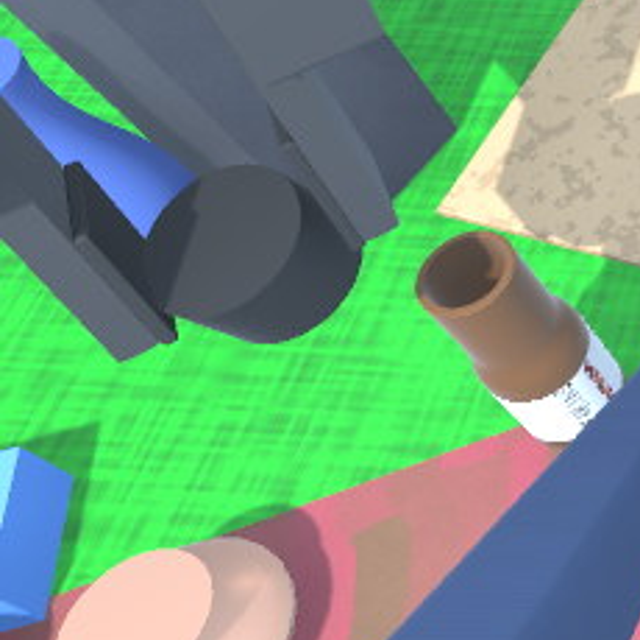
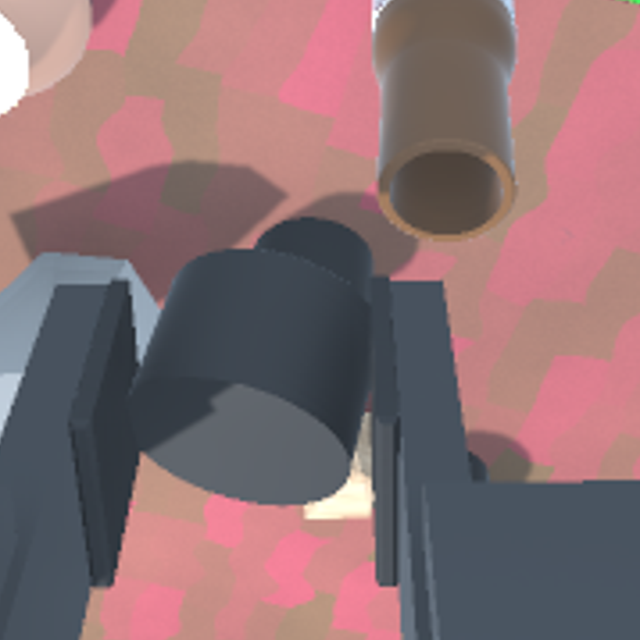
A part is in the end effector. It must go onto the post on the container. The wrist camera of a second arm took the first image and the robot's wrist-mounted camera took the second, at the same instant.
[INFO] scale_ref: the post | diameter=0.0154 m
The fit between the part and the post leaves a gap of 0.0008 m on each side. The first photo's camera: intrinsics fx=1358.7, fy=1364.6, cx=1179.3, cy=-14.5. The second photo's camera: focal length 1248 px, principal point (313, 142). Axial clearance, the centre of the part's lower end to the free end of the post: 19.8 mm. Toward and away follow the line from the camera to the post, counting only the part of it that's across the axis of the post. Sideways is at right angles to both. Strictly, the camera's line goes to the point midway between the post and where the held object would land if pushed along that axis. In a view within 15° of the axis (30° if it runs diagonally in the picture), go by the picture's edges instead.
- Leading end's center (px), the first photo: (290, 269)
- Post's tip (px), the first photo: (464, 272)
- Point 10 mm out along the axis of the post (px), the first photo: (438, 241)
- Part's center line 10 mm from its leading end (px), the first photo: (244, 249)
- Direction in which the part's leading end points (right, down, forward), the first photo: [0.06, 0.46, 0.88]
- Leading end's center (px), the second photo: (275, 315)
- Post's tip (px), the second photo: (446, 193)
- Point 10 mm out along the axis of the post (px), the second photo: (447, 257)
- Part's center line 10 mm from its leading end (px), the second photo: (249, 401)
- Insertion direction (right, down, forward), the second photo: [0.07, -0.63, 0.77]
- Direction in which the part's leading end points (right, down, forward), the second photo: [0.23, -0.71, 0.67]
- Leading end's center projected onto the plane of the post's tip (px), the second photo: (292, 185)
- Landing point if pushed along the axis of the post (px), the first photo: (355, 329)
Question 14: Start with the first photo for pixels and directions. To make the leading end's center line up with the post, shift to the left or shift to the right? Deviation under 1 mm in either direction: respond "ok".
Right
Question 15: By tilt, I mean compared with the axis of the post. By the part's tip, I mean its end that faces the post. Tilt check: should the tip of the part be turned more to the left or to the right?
left
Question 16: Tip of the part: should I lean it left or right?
Left.
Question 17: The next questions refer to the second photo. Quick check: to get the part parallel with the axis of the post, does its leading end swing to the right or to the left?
Left
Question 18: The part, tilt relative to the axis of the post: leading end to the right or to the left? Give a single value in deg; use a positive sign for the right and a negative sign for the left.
9
